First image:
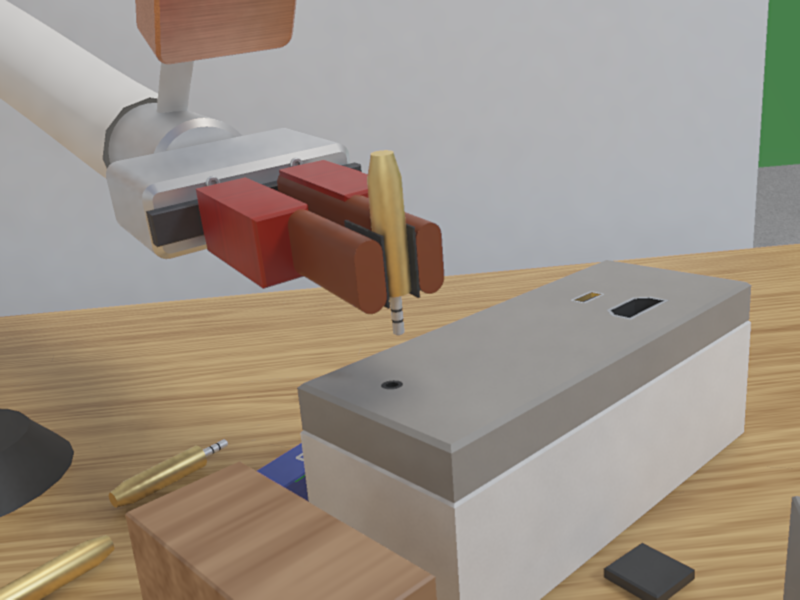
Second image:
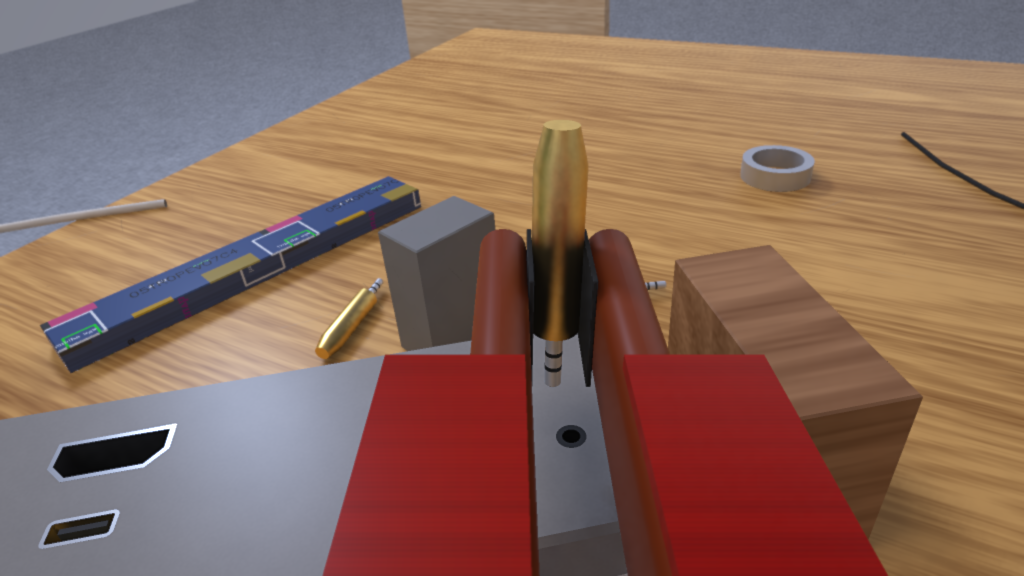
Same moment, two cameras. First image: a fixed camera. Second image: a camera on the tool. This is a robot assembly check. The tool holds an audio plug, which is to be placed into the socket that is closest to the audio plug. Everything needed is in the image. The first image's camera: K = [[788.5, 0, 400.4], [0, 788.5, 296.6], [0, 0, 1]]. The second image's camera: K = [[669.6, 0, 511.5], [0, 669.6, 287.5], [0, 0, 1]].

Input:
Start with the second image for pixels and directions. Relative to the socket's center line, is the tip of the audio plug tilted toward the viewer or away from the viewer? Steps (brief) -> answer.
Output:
Tip at (552, 383)
50 mm back along its center line: (561, 152)
If it were straight, that would be at (543, 161)
The difference has a component of 10.1 px away from the viewer
At about 2.39 px/mm, that's 10.1 / 2.39 = 4.2 mm
Its rear end leans asin(4.2 / 50) = 5° that way, so its tip points toward the viewer
Answer: toward

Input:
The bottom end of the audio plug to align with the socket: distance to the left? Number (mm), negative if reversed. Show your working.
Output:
Tip at (552, 383), socket at (571, 436)
Gap along the axis ≈ 15.7 mm
Pushed straight in, it lands at (554, 436)
Its miss has a component of 16.5 px to the left
Scale that way ≈ 4.51 px/mm
Offset = 16.5 / 4.51 = 3.7 mm
Answer: -3.7

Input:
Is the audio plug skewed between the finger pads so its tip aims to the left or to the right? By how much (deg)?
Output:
0°

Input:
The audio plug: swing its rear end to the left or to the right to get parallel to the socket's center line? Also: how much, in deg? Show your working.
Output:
Tip at (552, 383)
50 mm back along its center line: (561, 152)
If it were straight, that would be at (543, 161)
The difference has a component of 18.5 px to the right
At about 5.9 px/mm, that's 18.5 / 5.9 = 3.1 mm
Its rear end leans asin(3.1 / 50) = 4° that way, so its tip points to the left
Answer: 4° left

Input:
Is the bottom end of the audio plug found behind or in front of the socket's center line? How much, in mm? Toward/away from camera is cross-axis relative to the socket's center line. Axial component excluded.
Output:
0.1 mm behind

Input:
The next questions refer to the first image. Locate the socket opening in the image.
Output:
(392, 384)

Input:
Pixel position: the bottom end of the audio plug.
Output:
(398, 333)

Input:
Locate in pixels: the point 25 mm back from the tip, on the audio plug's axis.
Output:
(391, 255)

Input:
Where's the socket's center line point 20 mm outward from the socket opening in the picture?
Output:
(386, 322)

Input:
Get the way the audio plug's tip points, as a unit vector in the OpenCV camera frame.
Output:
[0.08, 0.91, 0.40]

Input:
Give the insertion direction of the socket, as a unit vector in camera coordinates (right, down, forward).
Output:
[0.07, 0.95, 0.30]

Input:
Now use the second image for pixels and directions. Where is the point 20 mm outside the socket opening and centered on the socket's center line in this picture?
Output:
(569, 368)

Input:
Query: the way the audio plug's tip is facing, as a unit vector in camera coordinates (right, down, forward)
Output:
[0.00, 0.87, 0.50]

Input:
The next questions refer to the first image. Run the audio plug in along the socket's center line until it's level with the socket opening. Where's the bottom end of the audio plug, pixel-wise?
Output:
(402, 381)
